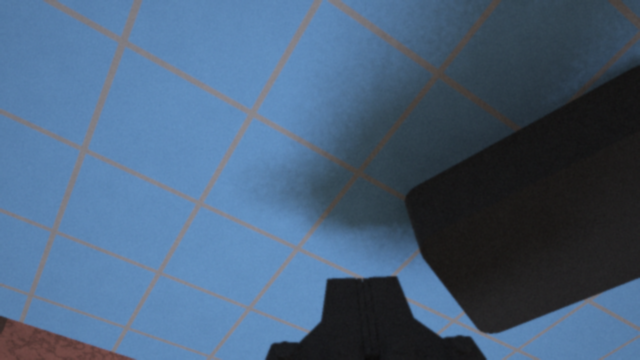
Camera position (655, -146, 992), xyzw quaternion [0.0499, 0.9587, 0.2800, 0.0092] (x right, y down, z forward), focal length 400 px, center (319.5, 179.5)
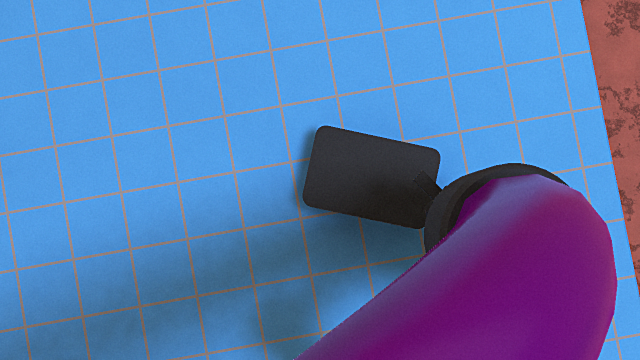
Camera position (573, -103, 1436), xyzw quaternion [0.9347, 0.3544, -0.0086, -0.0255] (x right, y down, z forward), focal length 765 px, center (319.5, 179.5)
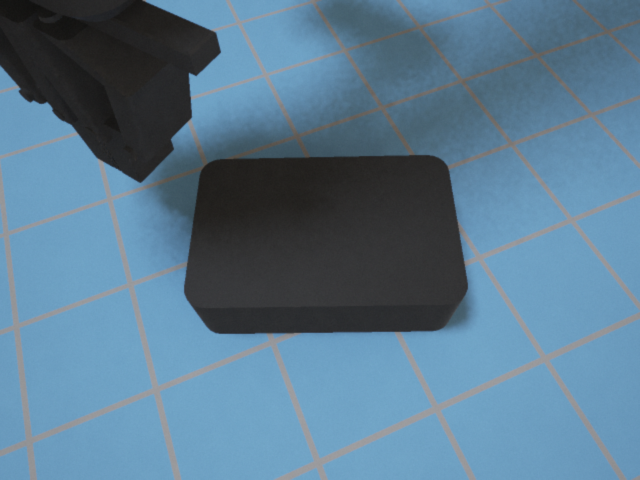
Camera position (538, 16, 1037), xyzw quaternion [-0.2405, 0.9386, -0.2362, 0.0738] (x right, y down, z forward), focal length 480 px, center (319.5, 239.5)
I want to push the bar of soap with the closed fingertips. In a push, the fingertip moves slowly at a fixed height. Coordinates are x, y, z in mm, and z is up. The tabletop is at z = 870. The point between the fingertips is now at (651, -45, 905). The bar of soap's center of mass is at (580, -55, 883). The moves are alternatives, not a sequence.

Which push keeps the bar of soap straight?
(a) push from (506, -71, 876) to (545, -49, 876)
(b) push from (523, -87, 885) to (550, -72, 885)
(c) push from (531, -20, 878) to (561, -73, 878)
(b)

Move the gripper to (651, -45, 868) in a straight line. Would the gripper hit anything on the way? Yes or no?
Yes

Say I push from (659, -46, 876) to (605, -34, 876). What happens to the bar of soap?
It slides, and turns counterclockwise by about 15° (seen from above).

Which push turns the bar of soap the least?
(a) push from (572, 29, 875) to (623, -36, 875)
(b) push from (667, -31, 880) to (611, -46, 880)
(b)

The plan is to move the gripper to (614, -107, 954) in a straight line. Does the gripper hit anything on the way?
No

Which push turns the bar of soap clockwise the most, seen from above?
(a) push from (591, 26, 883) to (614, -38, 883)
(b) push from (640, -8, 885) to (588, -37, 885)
(a)
